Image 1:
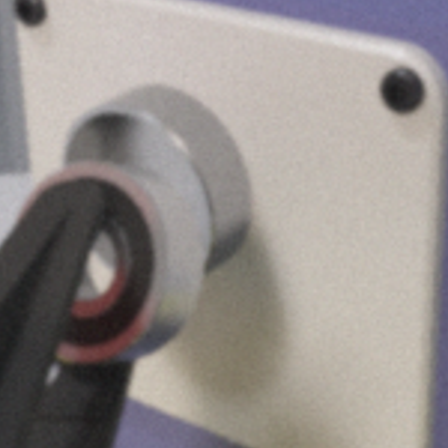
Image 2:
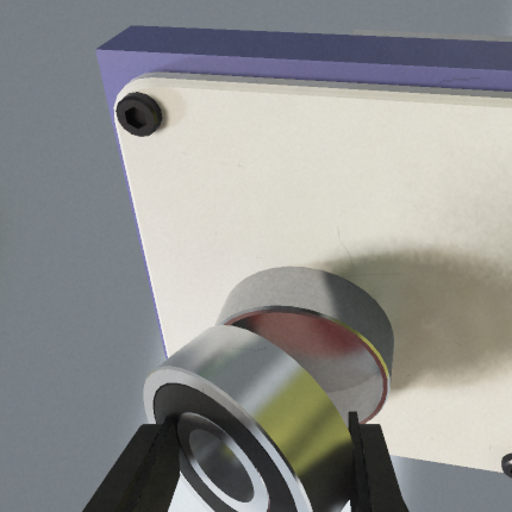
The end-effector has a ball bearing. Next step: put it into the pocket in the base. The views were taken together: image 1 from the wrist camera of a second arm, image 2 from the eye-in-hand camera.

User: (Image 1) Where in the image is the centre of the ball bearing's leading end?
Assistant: [120, 264]
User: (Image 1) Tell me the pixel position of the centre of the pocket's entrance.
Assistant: [132, 201]
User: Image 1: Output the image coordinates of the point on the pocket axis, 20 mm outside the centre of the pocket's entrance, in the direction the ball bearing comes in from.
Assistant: [51, 247]
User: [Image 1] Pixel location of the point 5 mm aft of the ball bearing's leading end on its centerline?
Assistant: [101, 263]
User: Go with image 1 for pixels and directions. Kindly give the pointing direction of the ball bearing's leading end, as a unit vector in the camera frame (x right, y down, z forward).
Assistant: [0.63, -0.02, 0.78]
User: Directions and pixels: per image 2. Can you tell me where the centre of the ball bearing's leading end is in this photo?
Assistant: [268, 417]
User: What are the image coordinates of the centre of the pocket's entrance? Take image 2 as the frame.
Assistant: [294, 377]
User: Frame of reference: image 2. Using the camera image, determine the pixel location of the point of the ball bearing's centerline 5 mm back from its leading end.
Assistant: [244, 442]
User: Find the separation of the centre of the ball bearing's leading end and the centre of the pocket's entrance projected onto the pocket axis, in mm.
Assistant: 18 mm
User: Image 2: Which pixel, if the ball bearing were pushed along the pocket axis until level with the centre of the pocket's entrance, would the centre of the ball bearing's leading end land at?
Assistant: [294, 326]
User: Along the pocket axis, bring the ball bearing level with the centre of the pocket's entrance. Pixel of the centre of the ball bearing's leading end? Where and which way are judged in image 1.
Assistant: [192, 221]
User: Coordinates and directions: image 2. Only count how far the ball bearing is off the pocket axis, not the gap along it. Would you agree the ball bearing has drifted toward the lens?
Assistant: Yes
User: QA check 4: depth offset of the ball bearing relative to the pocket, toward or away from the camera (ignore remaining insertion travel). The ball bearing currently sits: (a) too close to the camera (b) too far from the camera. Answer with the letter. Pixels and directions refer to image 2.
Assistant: a
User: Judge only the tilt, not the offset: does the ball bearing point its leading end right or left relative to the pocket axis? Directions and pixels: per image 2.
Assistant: Right
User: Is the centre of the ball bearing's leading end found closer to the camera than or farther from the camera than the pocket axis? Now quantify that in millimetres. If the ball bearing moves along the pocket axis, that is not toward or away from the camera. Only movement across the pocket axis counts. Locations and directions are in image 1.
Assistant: Closer, 10 mm
